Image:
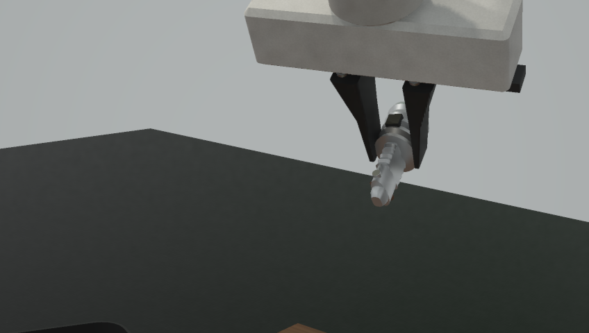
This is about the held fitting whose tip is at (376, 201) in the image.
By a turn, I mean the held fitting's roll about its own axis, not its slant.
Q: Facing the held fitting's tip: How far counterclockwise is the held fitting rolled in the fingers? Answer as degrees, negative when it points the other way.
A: 11.5
